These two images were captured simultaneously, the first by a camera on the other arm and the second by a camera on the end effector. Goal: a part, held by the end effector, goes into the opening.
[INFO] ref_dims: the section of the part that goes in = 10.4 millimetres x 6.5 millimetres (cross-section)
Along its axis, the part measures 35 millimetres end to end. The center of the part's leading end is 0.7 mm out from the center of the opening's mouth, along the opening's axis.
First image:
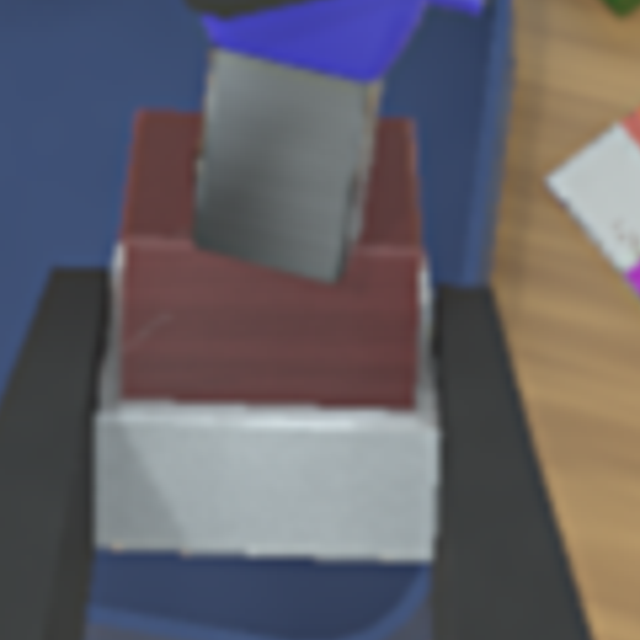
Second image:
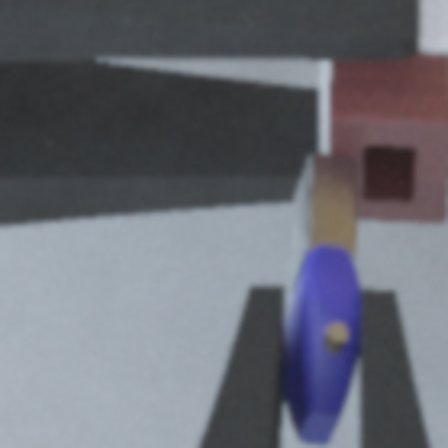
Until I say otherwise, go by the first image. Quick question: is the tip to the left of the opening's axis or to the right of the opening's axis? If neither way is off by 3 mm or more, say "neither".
neither
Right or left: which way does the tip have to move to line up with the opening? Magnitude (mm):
0.2 mm left
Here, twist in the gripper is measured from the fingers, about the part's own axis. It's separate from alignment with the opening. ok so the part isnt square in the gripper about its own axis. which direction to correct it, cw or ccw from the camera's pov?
ccw
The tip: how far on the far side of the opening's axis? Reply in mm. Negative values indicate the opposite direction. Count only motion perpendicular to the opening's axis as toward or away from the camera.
-8.3
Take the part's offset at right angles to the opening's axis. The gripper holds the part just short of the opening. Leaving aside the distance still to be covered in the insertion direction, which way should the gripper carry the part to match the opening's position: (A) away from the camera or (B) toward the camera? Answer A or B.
A
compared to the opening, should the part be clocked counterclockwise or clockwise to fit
counterclockwise
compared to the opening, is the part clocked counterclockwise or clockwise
clockwise
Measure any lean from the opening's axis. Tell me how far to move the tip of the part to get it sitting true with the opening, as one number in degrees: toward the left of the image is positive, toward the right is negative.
-5°
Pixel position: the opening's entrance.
(272, 175)
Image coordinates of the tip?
(274, 239)
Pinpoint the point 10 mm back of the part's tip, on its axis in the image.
(292, 107)
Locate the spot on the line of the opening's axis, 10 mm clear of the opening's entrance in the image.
(275, 48)
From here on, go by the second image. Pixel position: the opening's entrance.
(389, 174)
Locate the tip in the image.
(326, 176)
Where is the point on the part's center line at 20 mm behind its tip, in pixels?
(322, 313)
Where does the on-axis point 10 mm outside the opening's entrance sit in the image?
(389, 234)
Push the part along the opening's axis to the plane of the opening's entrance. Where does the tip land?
(326, 172)
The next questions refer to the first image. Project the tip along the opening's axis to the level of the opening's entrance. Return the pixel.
(274, 248)
